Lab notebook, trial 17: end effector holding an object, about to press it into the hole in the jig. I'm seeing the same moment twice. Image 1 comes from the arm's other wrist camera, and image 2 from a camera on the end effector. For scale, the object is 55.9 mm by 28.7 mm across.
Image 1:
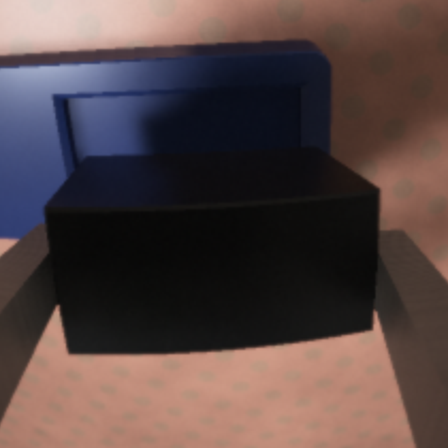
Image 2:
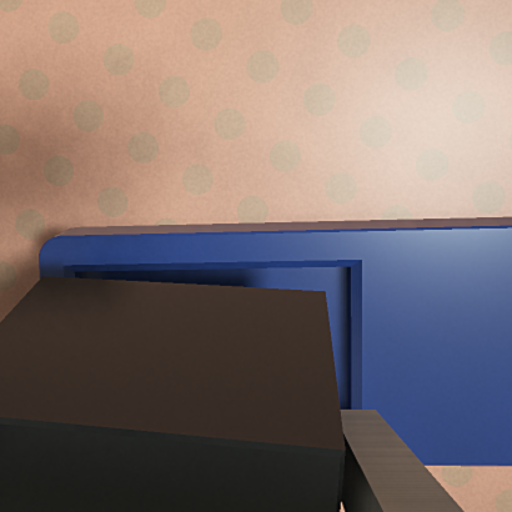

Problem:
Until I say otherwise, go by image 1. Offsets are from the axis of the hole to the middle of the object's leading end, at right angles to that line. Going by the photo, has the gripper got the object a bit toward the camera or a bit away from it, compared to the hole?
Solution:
A bit away from the camera, 5 mm.
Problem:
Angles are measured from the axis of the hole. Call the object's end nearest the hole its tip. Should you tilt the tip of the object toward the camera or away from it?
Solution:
toward
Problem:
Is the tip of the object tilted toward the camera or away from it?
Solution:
away
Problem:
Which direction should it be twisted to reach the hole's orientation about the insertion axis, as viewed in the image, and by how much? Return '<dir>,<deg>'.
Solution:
counterclockwise,2.0
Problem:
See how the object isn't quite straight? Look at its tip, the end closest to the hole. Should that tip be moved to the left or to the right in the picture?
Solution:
Right
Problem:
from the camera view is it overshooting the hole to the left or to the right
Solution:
to the right
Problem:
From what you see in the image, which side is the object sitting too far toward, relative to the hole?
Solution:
The right
